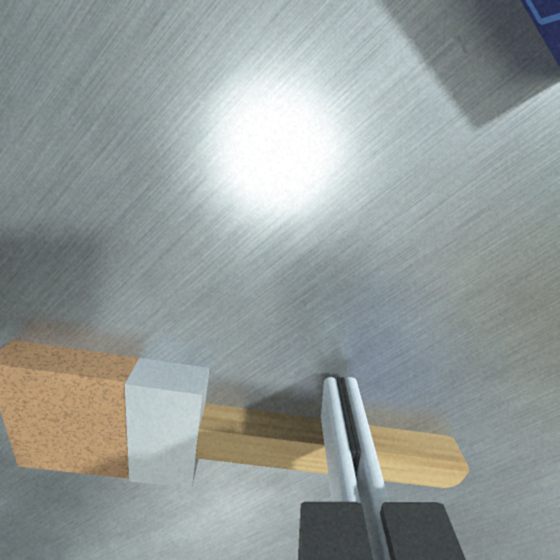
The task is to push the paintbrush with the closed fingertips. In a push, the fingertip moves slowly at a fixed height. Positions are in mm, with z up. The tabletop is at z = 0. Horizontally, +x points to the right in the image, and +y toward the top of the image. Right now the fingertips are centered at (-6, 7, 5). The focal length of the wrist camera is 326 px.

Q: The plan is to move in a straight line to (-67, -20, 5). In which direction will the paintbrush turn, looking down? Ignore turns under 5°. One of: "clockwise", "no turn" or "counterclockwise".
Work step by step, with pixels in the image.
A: The push goes from (337, 398) to (187, 443).
In the image, it goes mostly left.
The center of mass is at (194, 430).
The push's line passes below the center of mass.
Pushing left, below the center of mass, turns it clockwise.
Answer: clockwise
